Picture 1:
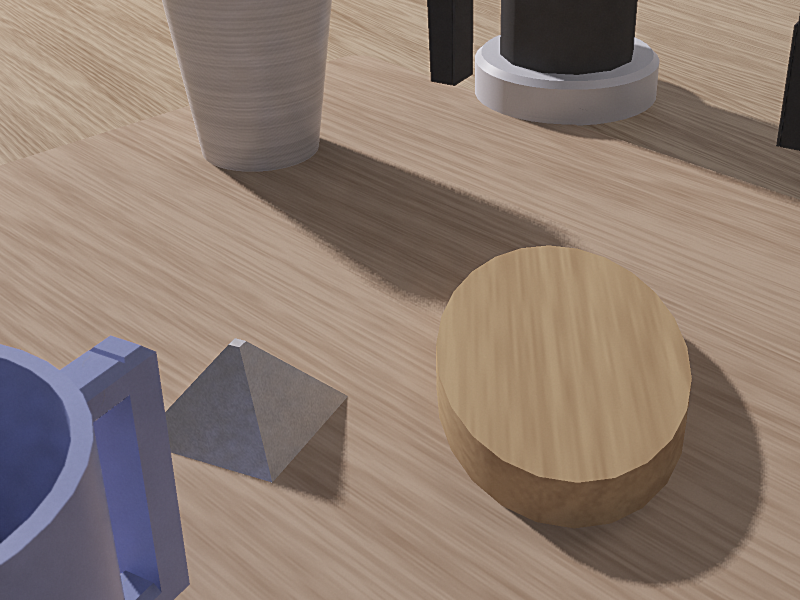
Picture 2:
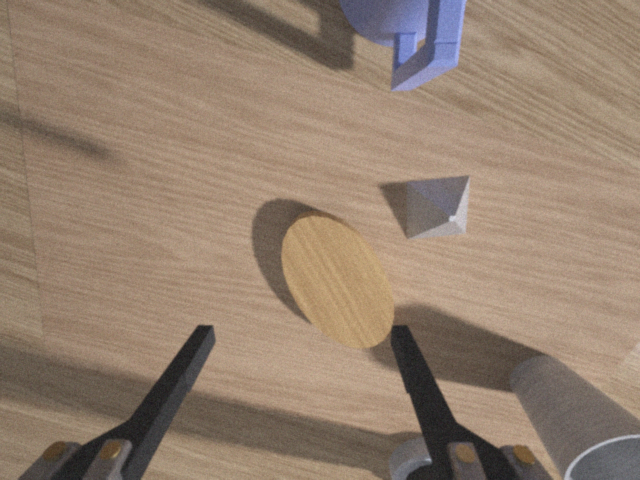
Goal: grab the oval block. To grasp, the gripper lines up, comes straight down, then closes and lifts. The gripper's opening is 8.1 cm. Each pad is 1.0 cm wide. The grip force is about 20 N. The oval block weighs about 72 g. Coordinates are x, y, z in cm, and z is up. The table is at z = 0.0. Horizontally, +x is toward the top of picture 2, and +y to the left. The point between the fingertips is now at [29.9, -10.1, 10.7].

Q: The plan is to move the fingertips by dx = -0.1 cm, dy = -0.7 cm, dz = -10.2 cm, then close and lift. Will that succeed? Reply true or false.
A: false

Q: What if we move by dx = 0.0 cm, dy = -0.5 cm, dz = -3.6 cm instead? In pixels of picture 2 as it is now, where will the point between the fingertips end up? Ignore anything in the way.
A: [315, 291]

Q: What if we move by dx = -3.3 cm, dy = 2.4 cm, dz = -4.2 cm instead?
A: [271, 331]

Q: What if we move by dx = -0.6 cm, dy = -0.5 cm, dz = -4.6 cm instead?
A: [316, 292]

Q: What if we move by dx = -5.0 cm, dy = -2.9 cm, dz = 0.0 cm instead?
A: [360, 412]

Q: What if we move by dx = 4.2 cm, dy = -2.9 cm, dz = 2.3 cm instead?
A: [383, 276]

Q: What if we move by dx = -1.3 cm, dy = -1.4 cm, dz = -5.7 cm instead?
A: [329, 291]

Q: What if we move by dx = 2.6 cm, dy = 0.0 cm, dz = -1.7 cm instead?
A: [303, 266]
